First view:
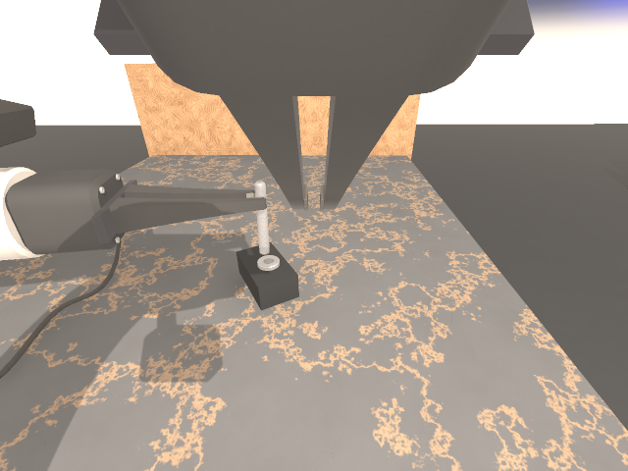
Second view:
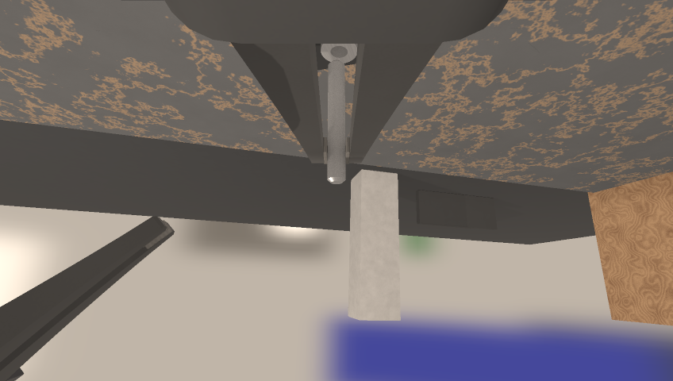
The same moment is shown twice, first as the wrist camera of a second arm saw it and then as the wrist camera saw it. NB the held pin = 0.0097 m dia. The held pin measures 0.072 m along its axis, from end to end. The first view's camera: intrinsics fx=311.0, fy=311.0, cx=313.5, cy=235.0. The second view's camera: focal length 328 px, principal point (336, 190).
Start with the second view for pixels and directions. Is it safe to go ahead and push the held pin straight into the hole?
Not yet. Shift the held pin 1 mm to the right and 3 mm away from the viewer. Then slide it straight in.
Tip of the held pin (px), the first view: (264, 253)
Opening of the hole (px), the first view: (268, 260)
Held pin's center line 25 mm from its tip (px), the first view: (263, 230)
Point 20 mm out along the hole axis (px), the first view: (266, 243)
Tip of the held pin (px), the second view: (336, 63)
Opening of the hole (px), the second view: (339, 52)
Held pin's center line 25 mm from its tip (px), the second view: (336, 102)
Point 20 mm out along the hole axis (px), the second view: (338, 80)
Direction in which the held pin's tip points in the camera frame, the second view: [0.00, -0.97, 0.25]
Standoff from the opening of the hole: 10 mm
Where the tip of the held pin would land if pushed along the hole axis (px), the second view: (337, 48)
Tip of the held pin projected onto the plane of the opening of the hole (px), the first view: (265, 262)
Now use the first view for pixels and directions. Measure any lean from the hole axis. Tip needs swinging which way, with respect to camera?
Away from the camera.
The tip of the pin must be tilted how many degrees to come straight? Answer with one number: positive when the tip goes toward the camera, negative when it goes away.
-2°
